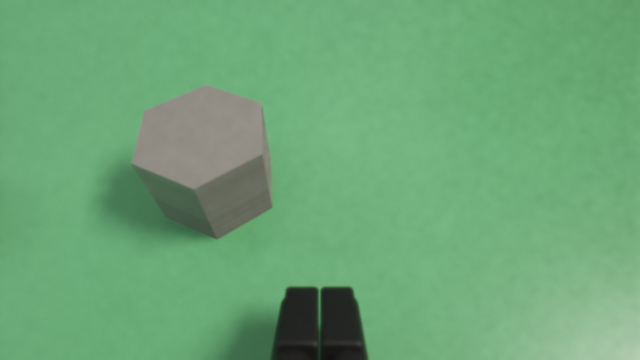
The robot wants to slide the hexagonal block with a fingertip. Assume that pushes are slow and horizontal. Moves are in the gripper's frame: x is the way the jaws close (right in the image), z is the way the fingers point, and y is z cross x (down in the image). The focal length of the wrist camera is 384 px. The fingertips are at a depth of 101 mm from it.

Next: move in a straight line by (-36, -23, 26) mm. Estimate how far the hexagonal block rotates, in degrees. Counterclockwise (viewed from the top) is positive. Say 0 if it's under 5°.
-26

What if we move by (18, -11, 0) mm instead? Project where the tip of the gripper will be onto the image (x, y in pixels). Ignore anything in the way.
(390, 281)

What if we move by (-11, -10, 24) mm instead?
(284, 248)
